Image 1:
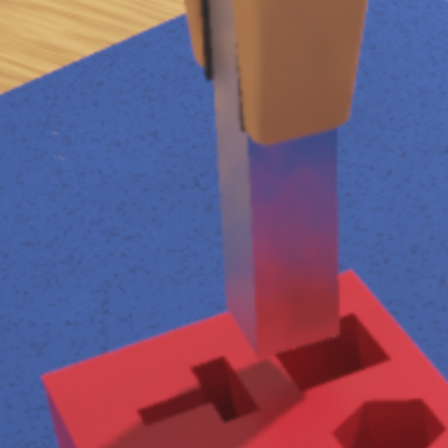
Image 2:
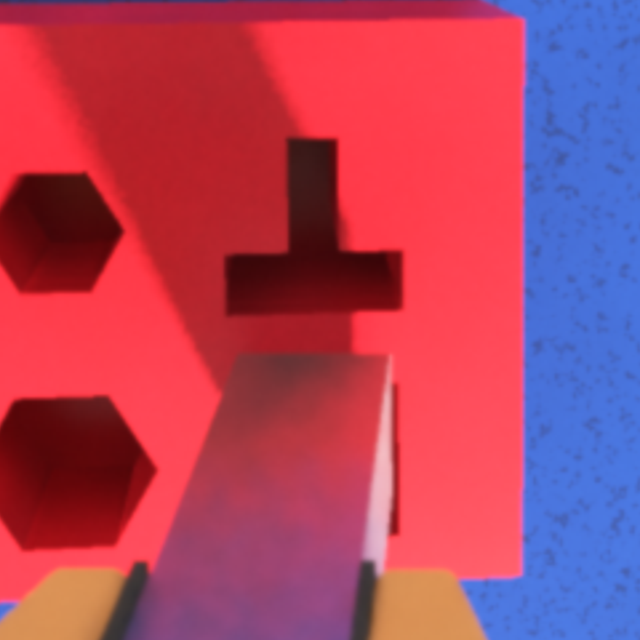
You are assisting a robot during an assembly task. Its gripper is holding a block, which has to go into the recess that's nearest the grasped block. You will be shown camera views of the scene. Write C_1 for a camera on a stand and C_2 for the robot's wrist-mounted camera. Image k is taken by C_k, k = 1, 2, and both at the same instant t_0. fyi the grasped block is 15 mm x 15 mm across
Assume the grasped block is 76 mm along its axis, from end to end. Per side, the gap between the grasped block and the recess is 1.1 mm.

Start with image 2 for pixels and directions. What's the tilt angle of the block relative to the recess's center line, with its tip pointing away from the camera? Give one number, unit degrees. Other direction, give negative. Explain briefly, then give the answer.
Tip at [316, 420]
30 mm back along its center line: [284, 557]
If it were straight, that would be at [327, 532]
The difference has a component of 21.5 px away from the camera
At about 11.44 px/mm, that's 21.5 / 11.44 = 1.9 mm
Its rear end leans asin(1.9 / 30) = 4° that way, so its tip points toward the camera
Answer: -4
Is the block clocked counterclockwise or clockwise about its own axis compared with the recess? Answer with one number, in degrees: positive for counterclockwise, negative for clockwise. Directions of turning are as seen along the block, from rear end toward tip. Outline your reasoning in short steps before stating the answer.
Across its tip, its midline runs from [250, 420] to [381, 421]
Matched to the recess, that would run from [250, 420] to [381, 421]
So it's rolled about 0°
Answer: 0
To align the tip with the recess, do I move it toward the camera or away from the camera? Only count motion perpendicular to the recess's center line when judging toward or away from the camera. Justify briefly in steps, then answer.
Image 2: tip at [316, 420], recess at [318, 463]
Image 1: tip at [282, 325], recess at [328, 351]
Let g be the gap along the axis, d the offset away from image 2's camera, and s the offset to the right in image 2
s ≈ 0.2 mm
In image 2 it looks -4.2 mm out along the axis: 0.33 g + 0.94 d = -4.2
In image 1 it looks 5.7 mm out along the axis: 0.82 g + 0.21 d + 0.53 s = 5.7
Solving: g = 8.8 mm, d = -7.5 mm
Answer: away
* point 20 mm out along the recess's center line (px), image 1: [313, 256]
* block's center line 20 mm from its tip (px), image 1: [279, 232]
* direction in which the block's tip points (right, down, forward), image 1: [-0.01, 0.84, 0.55]
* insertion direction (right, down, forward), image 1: [0.10, 0.87, 0.48]
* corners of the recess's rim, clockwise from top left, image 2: [234, 388], [398, 382], [400, 536], [239, 543]
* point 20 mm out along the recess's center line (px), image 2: [325, 533]
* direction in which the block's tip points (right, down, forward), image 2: [0.01, -0.26, 0.97]
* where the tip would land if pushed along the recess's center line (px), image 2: [313, 395]
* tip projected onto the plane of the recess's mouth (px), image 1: [289, 366]
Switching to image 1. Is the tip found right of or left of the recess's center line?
left
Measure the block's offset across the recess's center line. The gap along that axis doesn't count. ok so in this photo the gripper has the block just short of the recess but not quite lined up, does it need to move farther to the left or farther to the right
farther to the right
